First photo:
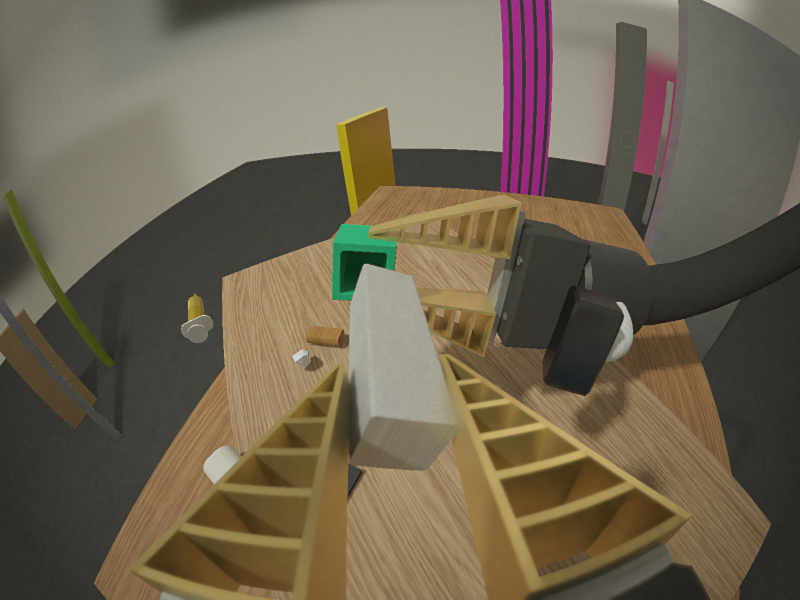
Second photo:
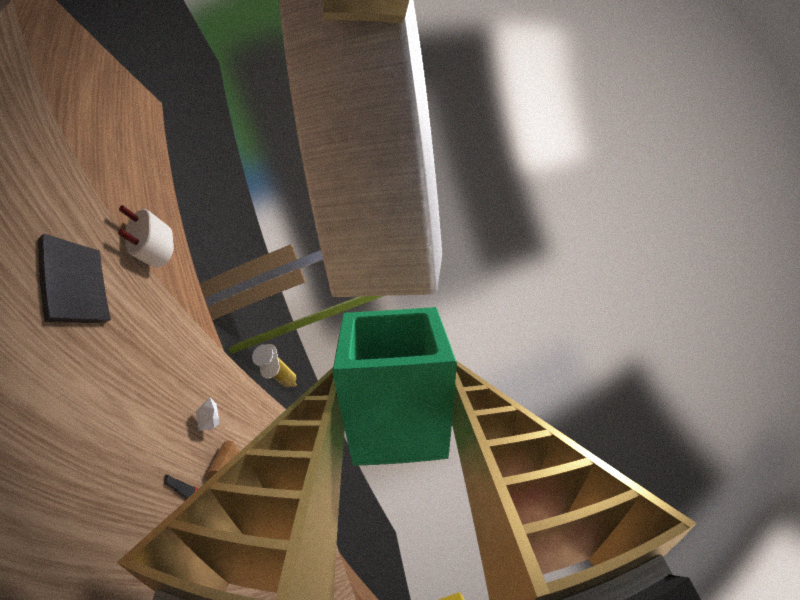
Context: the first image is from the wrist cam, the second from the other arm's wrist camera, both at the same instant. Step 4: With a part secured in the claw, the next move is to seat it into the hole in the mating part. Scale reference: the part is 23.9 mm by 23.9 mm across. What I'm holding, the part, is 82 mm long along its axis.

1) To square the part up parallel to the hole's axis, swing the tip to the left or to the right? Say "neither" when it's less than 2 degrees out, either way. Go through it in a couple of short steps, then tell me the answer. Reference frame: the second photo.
Tip at (391, 272)
50 mm back along its center line: (360, 61)
If it were straight, that would be at (381, 63)
The difference has a component of 20.0 px to the left
At about 4.65 px/mm, that's 20.0 / 4.65 = 4.3 mm
Its tail end leans asin(4.3 / 50) = 5° that way, so its tip points to the right
Answer: left

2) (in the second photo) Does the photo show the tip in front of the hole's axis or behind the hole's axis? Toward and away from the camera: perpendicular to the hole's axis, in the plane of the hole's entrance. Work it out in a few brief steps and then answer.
The second photo: tip at (391, 272), hole at (392, 333)
The first photo: tip at (381, 292), hole at (363, 273)
Let g be the gap along the axis, d the offset away from the second photo's camera, and s the offset to the right in the second photo
s ≈ 0.8 mm
In the second photo it looks 15.1 mm out along the axis: 0.85 g + 0.52 d = 15.1
In the first photo it looks 9.3 mm across the axis (right is positive): -1.0 d - 0.04 s = 9.3
Solving: g = 23.5 mm, d = -9.3 mm
Answer: in front

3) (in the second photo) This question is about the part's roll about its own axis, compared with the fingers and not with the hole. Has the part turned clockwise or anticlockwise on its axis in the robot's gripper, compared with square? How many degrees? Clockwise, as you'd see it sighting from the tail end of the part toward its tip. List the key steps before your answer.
Across its tip, its midline runs from (346, 274) to (440, 270)
Square in the fingers, that would run from (343, 282) to (437, 262)
So it's rolled about 23° clockwise
Answer: 23 degrees clockwise

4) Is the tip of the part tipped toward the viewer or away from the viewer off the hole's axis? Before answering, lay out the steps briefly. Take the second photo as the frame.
If it were straight, the part would be seen about 70° from end-on
It's seen about 66° from end-on
Its tail end leans 70 - 66 = 4° toward the viewer, so its tip points away from the viewer
Answer: away

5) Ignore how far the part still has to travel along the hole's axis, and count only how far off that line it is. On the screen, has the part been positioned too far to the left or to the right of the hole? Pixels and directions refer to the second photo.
It has been positioned too far to the right.

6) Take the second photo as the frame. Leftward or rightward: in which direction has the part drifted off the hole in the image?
Rightward

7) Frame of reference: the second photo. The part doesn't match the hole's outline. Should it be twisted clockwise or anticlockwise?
anticlockwise

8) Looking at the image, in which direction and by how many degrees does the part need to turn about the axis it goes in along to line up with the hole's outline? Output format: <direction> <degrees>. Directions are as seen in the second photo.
counterclockwise 14
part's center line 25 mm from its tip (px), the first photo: (385, 323)
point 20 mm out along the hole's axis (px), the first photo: (361, 289)
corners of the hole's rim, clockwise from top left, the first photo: (340, 250), (387, 253), (384, 295), (339, 293)
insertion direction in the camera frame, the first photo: [-0.06, -0.44, 0.90]
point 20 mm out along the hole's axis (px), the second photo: (388, 271)
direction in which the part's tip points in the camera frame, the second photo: [0.12, 0.87, 0.48]
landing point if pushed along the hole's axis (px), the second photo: (395, 351)
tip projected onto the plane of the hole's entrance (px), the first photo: (380, 273)

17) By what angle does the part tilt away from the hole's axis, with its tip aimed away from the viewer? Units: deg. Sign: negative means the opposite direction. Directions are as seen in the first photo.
-5

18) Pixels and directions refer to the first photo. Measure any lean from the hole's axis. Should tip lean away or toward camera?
away

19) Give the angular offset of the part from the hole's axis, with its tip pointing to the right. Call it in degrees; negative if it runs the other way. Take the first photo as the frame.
-3

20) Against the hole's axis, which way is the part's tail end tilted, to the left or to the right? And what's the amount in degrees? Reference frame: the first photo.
3 degrees right
